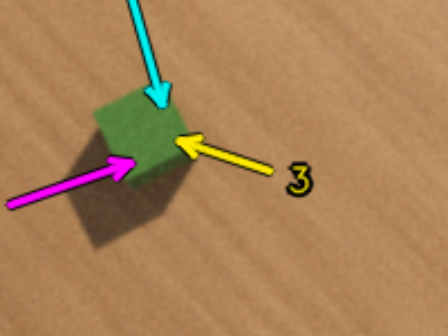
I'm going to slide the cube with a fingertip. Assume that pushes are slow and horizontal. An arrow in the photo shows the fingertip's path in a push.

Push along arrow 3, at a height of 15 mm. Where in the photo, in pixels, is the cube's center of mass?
(146, 134)

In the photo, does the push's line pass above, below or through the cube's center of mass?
Through it

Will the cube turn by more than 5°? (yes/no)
no
